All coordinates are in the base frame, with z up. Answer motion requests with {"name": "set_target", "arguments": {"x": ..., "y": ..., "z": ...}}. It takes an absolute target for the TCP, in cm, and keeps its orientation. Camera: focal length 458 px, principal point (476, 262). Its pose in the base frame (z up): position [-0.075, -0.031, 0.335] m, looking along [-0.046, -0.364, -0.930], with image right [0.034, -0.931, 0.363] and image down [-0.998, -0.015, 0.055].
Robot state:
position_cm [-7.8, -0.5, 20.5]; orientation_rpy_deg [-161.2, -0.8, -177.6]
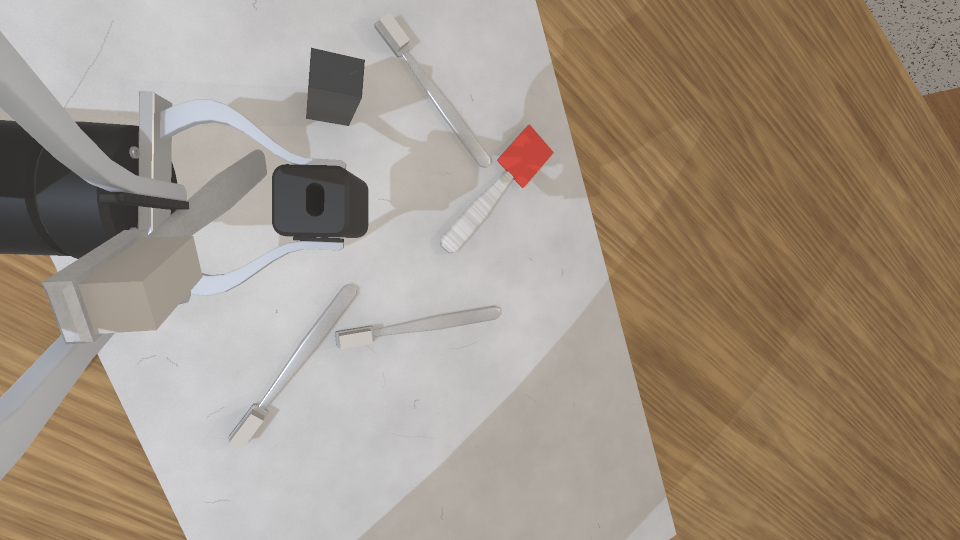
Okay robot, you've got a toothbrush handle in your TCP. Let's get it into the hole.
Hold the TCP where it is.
{"name": "set_target", "arguments": {"x": -7.8, "y": -0.5, "z": 20.5}}

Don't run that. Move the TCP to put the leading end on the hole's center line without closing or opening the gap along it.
{"name": "set_target", "arguments": {"x": -9.1, "y": -2.2, "z": 21.1}}

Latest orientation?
[-161.2, -0.8, -177.6]
